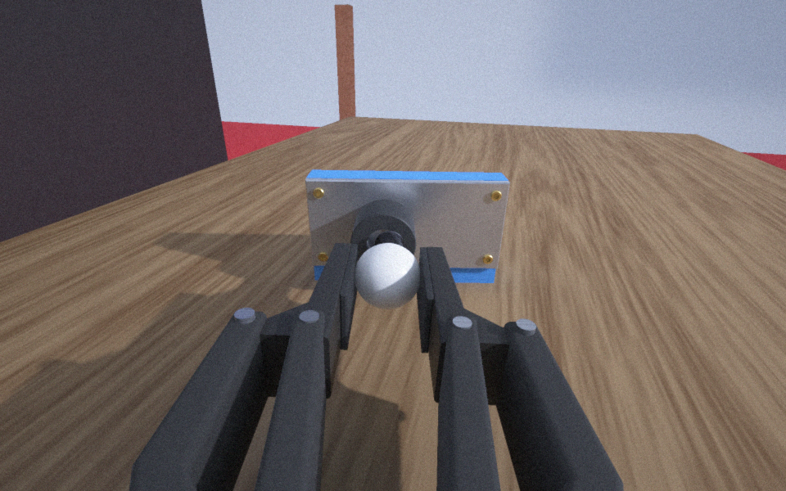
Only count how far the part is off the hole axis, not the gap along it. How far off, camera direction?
1 mm too close to the camera.
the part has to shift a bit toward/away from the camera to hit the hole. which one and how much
away, 1 mm
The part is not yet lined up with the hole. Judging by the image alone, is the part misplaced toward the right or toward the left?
Toward the right
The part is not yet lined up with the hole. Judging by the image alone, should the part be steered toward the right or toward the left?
Toward the left
